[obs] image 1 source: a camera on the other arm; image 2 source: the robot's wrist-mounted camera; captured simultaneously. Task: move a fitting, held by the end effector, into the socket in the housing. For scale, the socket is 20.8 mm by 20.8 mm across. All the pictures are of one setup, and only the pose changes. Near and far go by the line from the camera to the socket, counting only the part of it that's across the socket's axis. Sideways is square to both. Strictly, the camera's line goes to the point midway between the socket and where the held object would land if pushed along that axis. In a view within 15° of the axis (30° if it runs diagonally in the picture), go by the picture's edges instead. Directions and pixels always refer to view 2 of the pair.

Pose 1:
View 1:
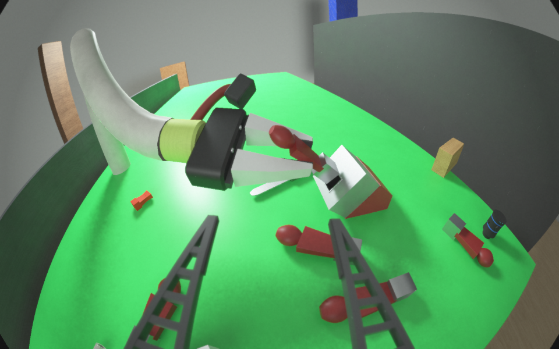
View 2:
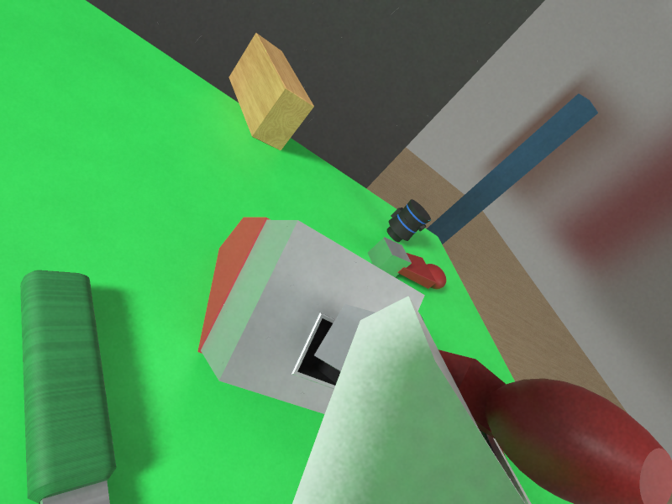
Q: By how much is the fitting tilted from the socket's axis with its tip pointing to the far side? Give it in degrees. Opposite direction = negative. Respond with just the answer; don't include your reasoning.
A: 2
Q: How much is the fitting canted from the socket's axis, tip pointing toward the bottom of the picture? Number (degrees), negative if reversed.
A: 3
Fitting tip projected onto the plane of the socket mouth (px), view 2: x=338, y=337
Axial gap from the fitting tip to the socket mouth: 8 mm

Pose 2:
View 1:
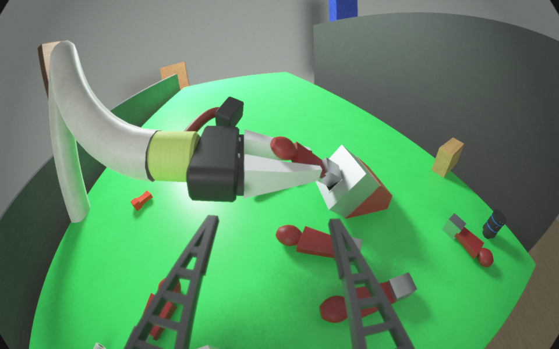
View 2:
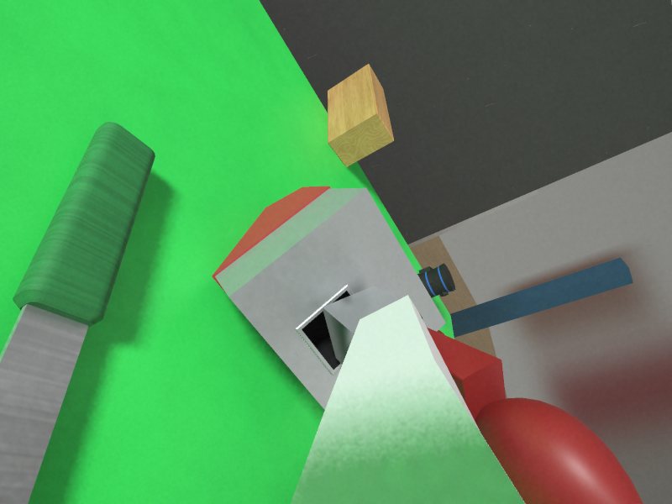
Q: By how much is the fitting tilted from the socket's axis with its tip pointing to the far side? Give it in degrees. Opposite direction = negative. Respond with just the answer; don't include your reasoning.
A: -2
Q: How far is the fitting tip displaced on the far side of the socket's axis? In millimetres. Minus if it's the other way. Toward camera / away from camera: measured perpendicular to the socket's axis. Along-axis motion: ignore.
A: 2
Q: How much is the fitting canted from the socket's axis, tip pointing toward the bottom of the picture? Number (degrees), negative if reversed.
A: -3
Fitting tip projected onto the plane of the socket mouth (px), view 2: x=352, y=319
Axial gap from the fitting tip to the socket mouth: 1 mm

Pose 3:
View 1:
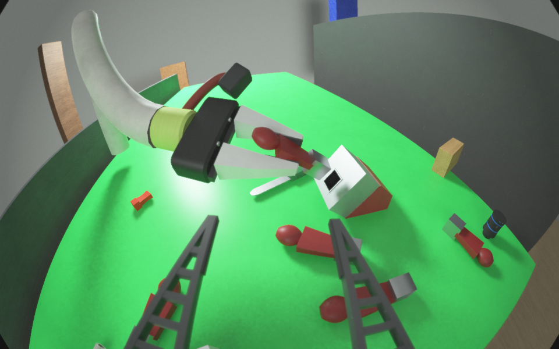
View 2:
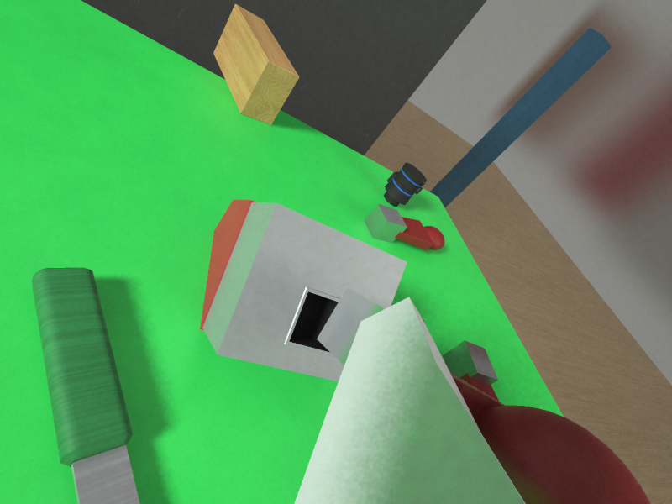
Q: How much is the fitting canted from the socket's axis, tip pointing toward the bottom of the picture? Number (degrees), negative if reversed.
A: -4
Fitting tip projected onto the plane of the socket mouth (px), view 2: x=326, y=309
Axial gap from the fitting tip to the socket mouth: 21 mm

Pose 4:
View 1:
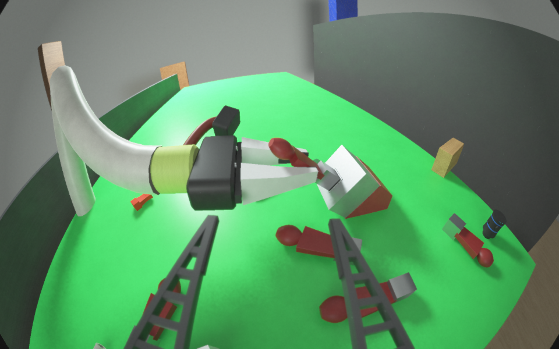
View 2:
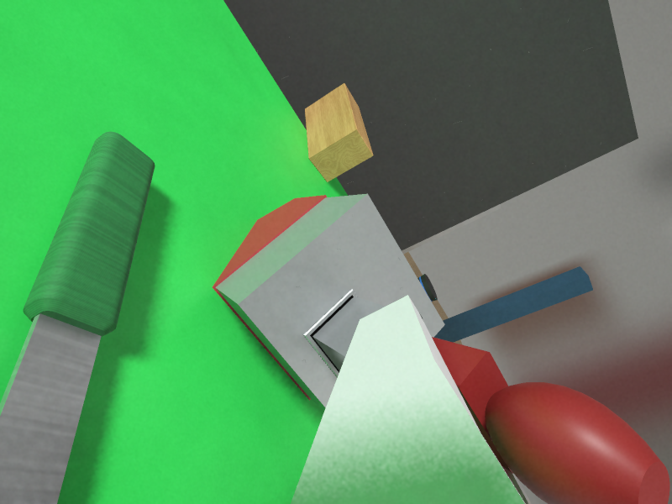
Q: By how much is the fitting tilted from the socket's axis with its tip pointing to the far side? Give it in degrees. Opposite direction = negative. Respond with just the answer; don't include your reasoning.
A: 0
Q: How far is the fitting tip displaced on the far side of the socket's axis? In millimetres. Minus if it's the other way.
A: 0
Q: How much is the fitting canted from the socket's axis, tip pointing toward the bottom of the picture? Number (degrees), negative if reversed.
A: 0
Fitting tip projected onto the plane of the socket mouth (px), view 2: x=346, y=335
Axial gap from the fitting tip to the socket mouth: 1 mm
